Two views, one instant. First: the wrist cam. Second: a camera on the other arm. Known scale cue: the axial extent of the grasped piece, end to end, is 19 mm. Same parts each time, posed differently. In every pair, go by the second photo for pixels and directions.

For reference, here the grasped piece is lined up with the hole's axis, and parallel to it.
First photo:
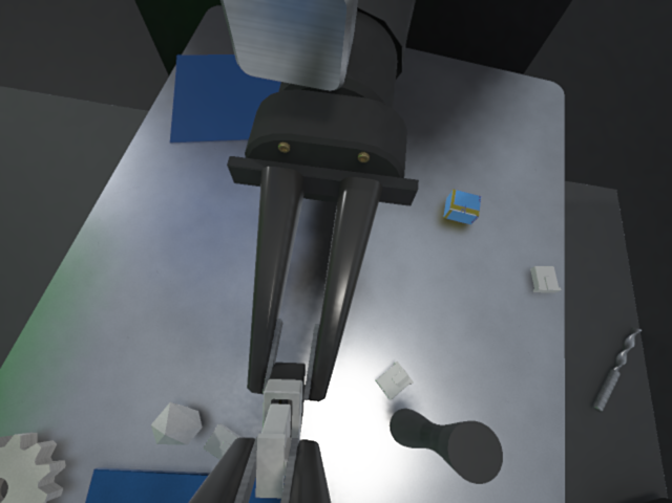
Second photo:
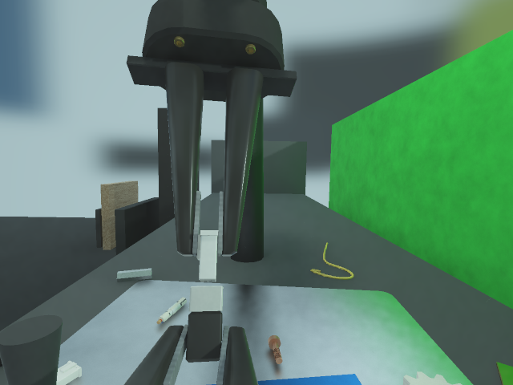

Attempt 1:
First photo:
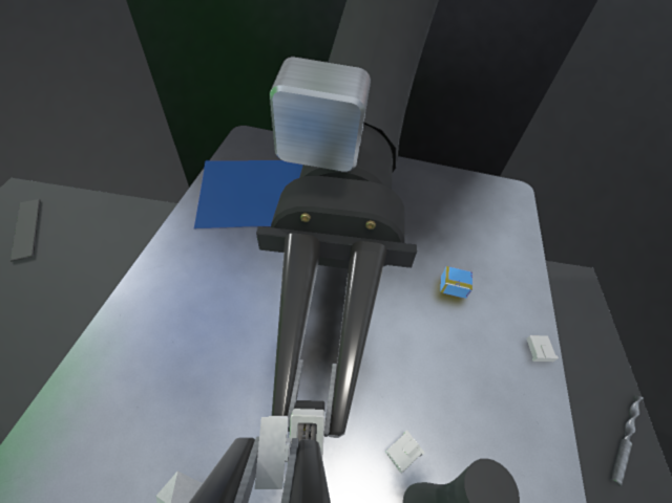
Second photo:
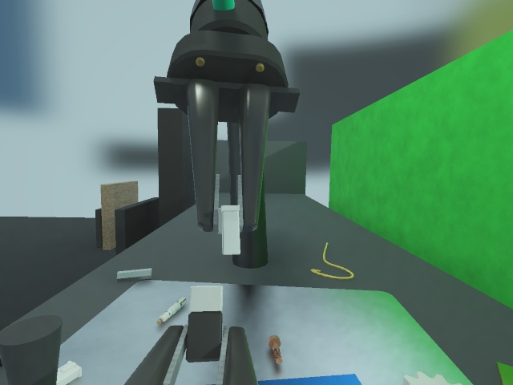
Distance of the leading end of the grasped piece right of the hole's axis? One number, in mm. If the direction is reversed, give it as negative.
+8.9
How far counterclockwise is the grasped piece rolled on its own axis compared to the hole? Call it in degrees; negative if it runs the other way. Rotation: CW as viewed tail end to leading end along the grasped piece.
0
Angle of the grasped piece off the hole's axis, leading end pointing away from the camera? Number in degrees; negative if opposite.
+10
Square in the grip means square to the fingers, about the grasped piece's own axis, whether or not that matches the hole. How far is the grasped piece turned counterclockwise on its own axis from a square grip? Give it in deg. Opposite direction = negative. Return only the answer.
0
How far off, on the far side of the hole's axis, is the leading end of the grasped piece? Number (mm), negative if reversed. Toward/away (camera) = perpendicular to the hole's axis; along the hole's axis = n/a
-4.9
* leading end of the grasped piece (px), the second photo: (230, 254)

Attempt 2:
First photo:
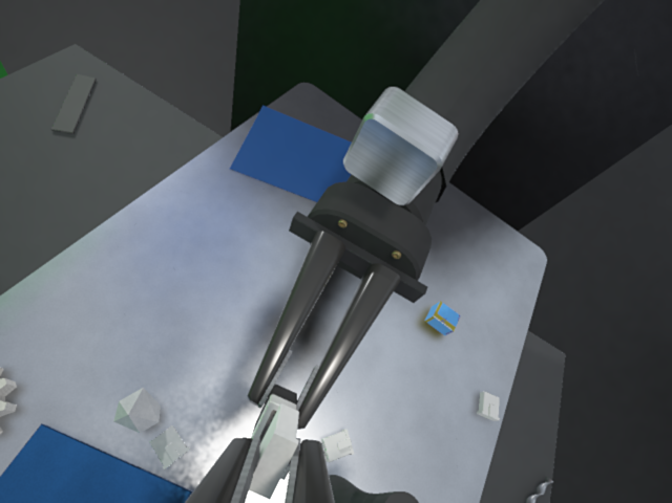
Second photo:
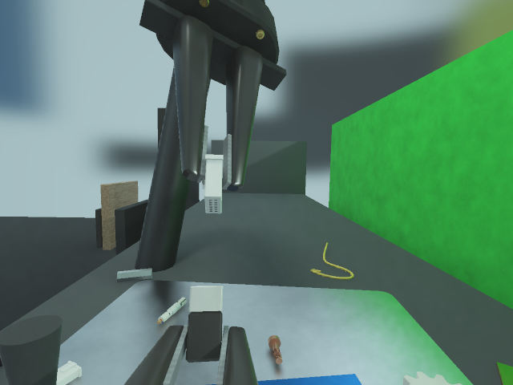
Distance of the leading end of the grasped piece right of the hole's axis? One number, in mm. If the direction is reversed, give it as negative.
+0.9
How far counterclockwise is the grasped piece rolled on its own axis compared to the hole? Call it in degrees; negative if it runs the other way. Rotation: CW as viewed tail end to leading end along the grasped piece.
-1
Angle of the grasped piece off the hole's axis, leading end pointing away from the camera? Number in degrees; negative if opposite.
-7
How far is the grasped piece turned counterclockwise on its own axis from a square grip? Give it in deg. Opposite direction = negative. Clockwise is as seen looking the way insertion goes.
-24
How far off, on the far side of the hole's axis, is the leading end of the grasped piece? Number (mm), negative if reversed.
-13.9
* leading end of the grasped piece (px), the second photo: (213, 205)
